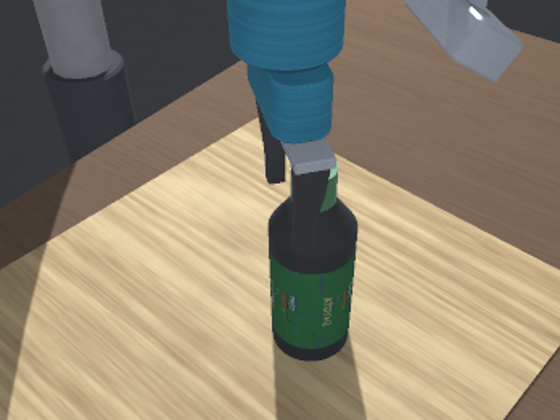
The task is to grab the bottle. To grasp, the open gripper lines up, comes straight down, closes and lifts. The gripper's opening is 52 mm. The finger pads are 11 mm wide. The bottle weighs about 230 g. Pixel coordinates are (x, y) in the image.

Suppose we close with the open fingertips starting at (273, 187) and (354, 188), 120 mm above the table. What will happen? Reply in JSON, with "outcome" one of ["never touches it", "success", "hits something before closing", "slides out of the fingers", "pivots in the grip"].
{"outcome": "slides out of the fingers"}
